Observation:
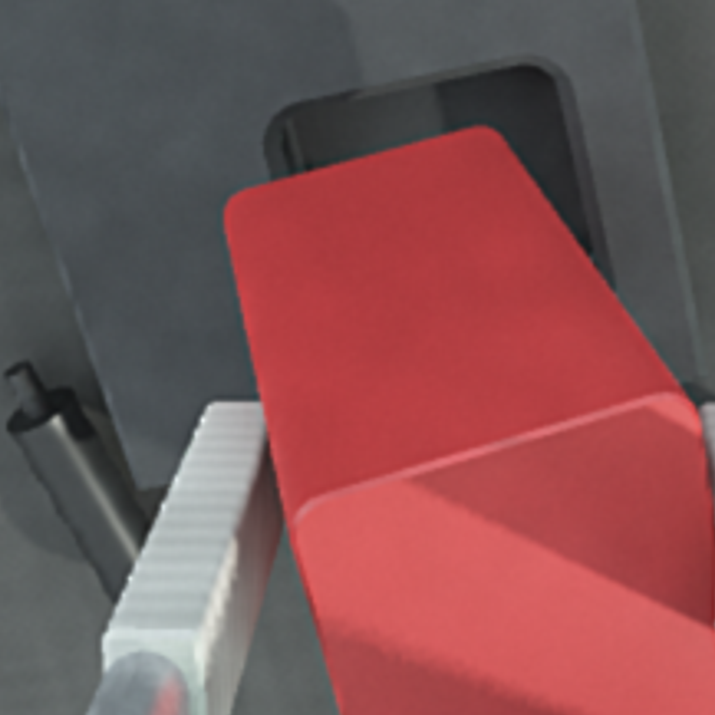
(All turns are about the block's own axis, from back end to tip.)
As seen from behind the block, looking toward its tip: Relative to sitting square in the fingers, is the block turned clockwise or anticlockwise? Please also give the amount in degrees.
anticlockwise, 11°
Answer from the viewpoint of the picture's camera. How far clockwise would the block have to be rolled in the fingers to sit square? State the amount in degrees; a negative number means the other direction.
+11
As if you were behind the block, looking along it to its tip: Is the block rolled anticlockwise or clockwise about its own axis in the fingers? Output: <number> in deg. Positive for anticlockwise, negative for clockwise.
+11
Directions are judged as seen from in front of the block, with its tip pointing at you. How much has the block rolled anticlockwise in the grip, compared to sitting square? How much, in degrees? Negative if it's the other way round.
-11
